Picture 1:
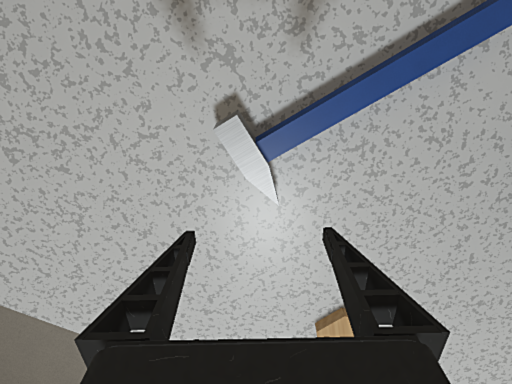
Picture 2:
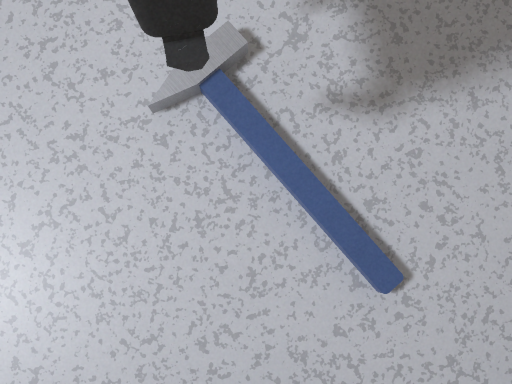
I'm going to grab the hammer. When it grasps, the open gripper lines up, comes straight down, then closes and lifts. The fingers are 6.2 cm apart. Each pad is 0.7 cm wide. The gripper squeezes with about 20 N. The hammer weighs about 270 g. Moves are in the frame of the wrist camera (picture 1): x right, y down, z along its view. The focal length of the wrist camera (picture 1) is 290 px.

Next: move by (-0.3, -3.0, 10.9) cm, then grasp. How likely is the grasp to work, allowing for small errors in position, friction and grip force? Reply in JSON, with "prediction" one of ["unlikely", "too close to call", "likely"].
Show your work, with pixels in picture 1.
Open fingertips: (218, 182) and (289, 180)
Their height above the table: 1.1 cm
Way in: clear.
The fingers overlap it by 1.0 cm from their tips.
Width at the pads: 1.8 cm
Once gripped, the pads press on it about 15° from head-on.
Weight: about 270 g
Center of mass: (264, 145), 3.2 cm horizontally from the middle of where it's gripped
The pads can hold that.
Answer: {"prediction": "likely"}

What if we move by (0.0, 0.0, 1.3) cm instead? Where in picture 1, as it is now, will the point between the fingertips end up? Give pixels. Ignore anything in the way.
(258, 231)

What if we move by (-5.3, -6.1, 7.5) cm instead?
(187, 138)

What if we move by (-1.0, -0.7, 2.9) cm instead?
(241, 215)

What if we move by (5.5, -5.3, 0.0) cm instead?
(372, 126)
